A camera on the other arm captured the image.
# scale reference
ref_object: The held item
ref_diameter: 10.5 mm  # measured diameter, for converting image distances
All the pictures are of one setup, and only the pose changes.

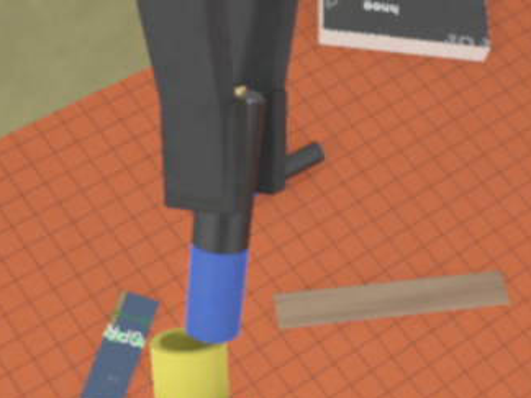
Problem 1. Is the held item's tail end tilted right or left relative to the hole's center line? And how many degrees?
7.3° right
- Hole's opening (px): (188,340)
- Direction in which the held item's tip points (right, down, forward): [-0.11, 0.84, 0.54]

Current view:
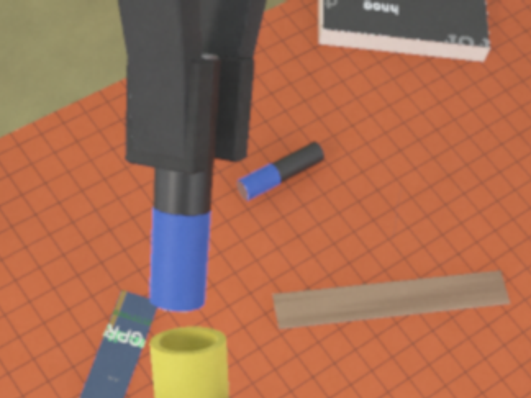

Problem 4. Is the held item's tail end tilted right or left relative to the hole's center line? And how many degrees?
6.7° right
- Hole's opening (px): (188,340)
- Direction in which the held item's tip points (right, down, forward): [-0.09, 0.89, 0.44]

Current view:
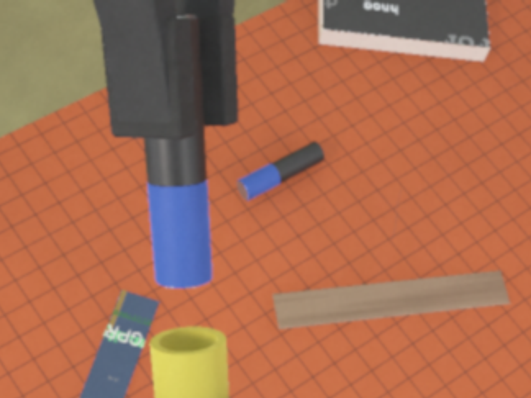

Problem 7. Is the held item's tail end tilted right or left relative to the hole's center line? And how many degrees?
0.0°
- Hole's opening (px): (188,340)
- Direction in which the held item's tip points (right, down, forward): [0.03, 0.90, 0.43]

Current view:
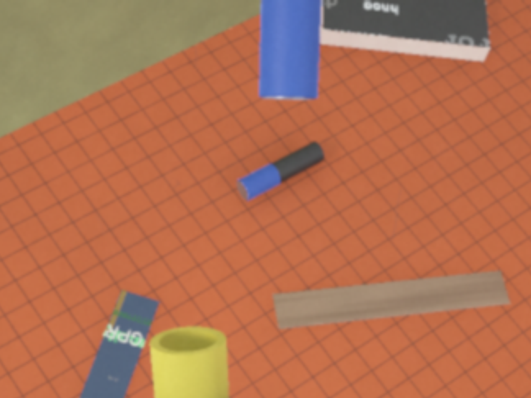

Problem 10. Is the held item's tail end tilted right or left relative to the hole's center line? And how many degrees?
3.1° right
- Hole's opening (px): (188,340)
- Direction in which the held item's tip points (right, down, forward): [-0.02, 0.95, 0.32]

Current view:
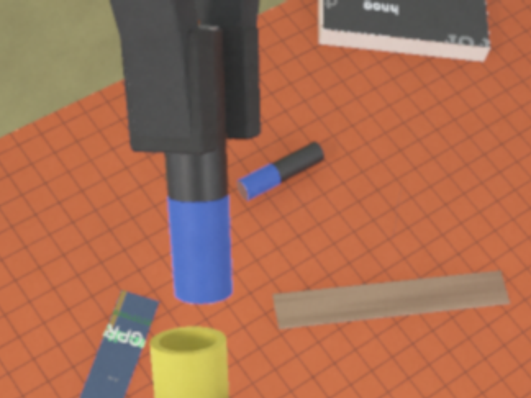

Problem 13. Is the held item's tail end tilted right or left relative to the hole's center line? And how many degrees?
0.1° right
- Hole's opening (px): (188,340)
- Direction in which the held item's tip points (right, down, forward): [0.02, 0.88, 0.47]

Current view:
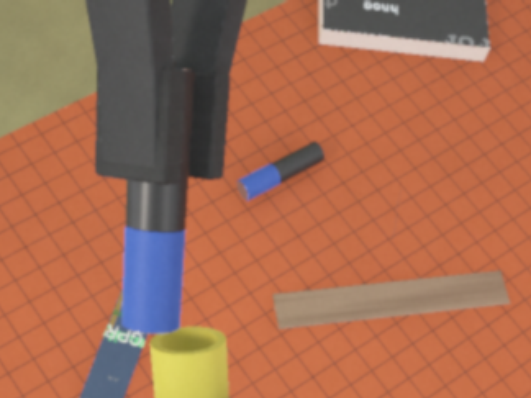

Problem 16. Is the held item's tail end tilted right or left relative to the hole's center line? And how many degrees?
7.4° right
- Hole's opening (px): (188,340)
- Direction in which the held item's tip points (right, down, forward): [-0.09, 0.93, 0.35]

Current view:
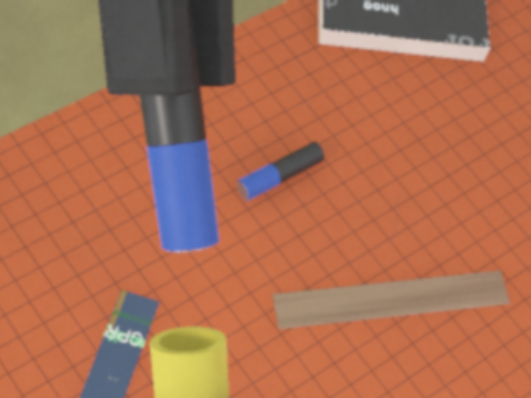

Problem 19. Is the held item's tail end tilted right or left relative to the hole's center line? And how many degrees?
4.0° left
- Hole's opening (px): (188,340)
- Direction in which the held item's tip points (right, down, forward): [0.10, 0.93, 0.36]

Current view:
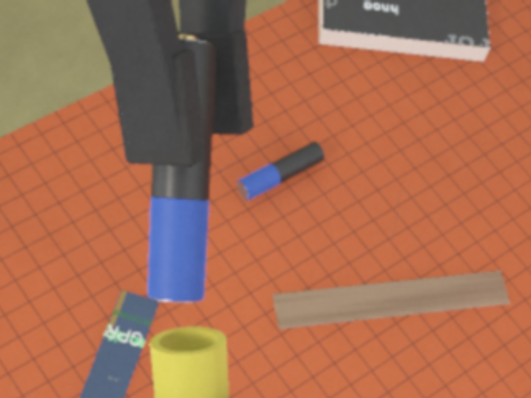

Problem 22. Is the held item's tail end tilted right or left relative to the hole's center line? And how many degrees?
6.6° right
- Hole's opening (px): (188,340)
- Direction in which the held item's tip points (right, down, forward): [-0.07, 0.97, 0.24]
